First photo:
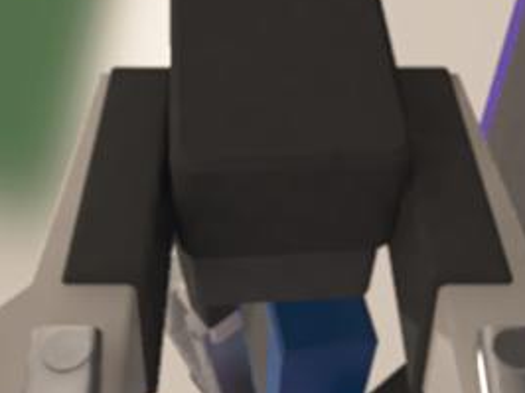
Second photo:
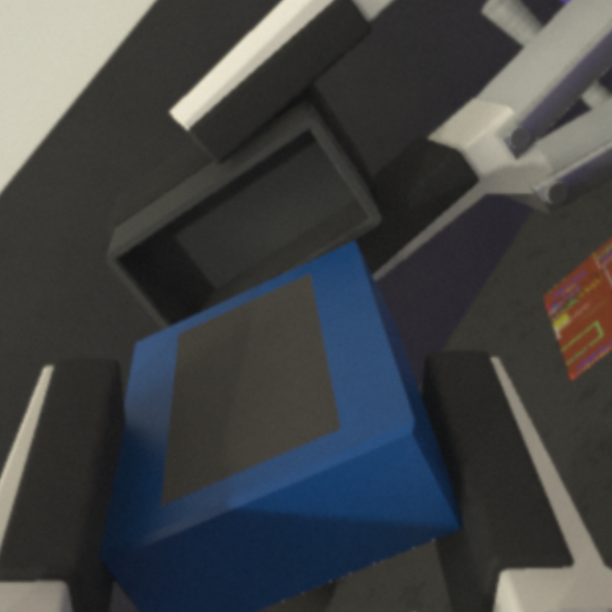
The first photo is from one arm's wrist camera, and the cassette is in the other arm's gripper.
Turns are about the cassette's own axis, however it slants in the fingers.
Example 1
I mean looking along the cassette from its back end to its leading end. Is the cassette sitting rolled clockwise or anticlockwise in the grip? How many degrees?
Anticlockwise, 26°

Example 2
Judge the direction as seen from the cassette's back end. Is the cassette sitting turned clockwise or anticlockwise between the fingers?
Anticlockwise

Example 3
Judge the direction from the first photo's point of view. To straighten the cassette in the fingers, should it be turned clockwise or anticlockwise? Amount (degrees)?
Anticlockwise, 26°

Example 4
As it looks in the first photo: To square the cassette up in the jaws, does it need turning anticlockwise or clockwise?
Anticlockwise
